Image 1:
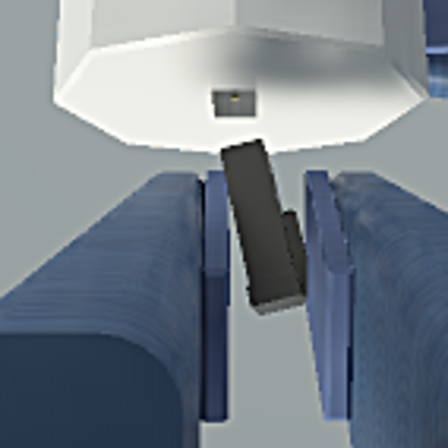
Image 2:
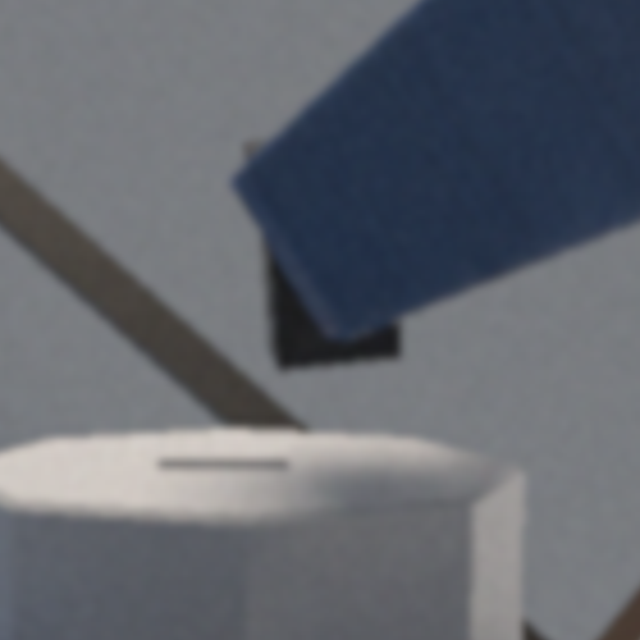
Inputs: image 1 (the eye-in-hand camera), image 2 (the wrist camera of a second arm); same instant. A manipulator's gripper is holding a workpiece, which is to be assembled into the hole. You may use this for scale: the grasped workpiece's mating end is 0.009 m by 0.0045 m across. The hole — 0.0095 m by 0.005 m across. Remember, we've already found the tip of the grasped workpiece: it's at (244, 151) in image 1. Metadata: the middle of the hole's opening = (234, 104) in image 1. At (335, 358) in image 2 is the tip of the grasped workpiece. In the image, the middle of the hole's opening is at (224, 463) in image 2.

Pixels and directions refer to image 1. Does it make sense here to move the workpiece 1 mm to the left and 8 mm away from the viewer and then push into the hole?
Not yet. Tilt the workpiece's rear end 13° to the left and 4° toward the viewer, pivoting on its tip. Turn it 4° clockwise, as seen from its rear end. Then make that move, and push it straight in.
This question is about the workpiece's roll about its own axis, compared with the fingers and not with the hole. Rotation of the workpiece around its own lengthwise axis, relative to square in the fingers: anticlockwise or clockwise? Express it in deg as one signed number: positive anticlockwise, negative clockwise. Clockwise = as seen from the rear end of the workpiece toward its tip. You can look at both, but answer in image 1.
7
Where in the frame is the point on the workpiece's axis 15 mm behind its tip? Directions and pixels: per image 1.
(278, 297)
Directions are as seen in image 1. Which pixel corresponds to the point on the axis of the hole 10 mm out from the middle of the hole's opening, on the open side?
(234, 193)
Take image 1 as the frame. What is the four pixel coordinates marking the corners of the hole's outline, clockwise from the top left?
(210, 90), (256, 90), (257, 118), (214, 118)
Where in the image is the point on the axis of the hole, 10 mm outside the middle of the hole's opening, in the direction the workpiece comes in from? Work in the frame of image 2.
(224, 326)
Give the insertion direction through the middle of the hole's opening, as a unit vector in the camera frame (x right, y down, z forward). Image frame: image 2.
[0.00, 1.00, 0.07]
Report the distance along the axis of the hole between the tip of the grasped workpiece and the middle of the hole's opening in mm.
8 mm
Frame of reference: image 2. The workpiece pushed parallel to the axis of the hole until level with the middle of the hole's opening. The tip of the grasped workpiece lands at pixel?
(334, 466)
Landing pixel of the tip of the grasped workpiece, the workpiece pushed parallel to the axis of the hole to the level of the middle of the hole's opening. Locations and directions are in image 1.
(244, 79)
